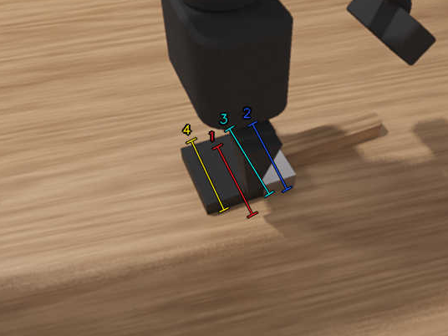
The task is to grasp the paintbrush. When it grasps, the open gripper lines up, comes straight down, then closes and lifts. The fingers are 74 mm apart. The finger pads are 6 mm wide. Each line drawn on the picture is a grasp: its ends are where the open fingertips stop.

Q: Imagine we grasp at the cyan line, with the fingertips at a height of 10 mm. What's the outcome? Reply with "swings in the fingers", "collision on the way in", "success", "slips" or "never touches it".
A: success
